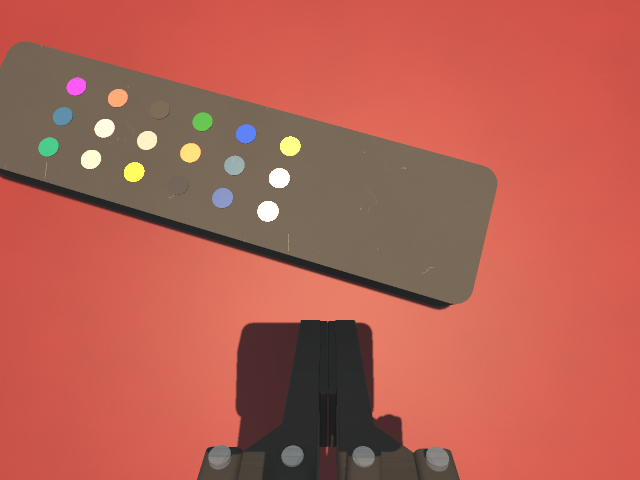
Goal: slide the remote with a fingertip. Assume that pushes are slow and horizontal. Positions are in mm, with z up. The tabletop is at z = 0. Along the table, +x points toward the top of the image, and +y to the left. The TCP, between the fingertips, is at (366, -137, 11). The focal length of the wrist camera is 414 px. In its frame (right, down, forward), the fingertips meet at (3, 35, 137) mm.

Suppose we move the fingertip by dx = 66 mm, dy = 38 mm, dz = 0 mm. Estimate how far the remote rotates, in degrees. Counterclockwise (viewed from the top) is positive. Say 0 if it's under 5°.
17
